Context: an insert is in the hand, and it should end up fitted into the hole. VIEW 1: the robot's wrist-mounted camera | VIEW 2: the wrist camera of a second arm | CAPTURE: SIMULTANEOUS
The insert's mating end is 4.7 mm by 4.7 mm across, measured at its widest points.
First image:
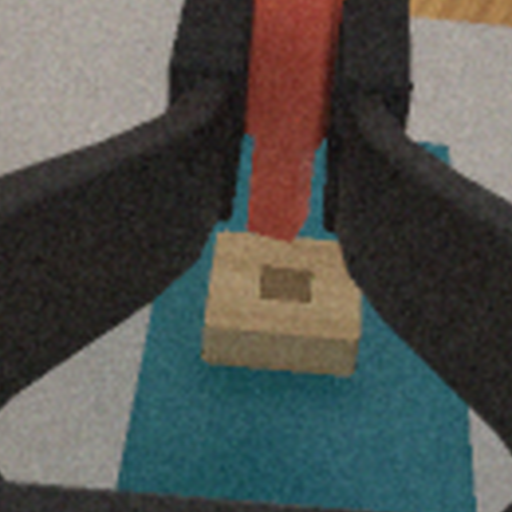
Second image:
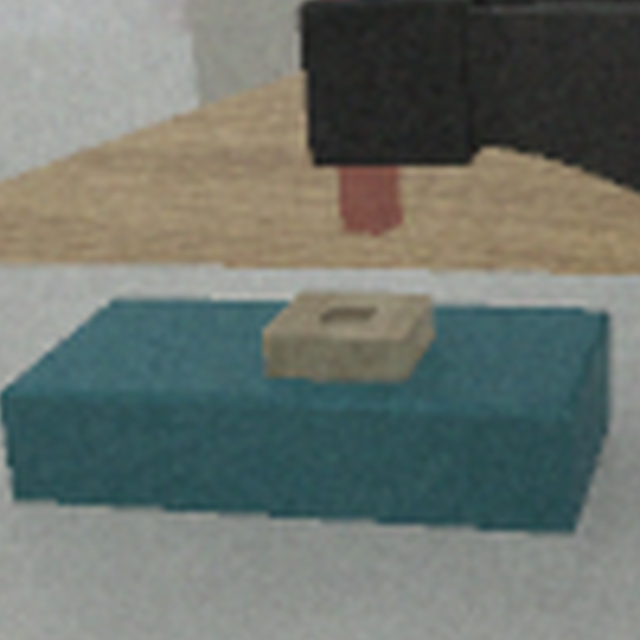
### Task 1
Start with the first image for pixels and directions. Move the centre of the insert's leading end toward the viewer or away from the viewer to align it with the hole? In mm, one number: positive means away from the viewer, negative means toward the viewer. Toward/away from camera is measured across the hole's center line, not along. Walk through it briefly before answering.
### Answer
The first image: tip at (277, 225), hole at (286, 283)
The second image: tip at (372, 228), hole at (348, 313)
Let g be the gap along the axis, d the offset away from the first image's camera, and s the offset to the right in the first image
s ≈ -1.5 mm
In the first image it looks 5.5 mm out along the axis: 0.77 g + 0.63 d = 5.5
In the second image it looks 3.1 mm across the axis (right is positive): -0.96 d + 0.29 s = 3.1
Solving: g = 10.2 mm, d = -3.7 mm
So: +3.7

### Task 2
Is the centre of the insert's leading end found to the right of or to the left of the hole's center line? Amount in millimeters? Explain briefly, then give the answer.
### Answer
Tip at (277, 225), hole at (286, 283)
Gap along the axis ≈ 10.2 mm
Pushed straight in, it lands at (269, 305)
Its miss has a component of 14.6 px to the left
Scale that way ≈ 9.74 px/mm
Offset = 14.6 / 9.74 = 1.5 mm
So: Left, 1.5 mm
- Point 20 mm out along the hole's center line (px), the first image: (303, 122)
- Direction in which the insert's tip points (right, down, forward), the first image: [-0.10, 0.85, 0.52]
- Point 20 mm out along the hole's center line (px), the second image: (336, 135)
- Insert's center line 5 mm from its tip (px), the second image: (369, 183)
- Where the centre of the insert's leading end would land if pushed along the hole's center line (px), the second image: (378, 319)
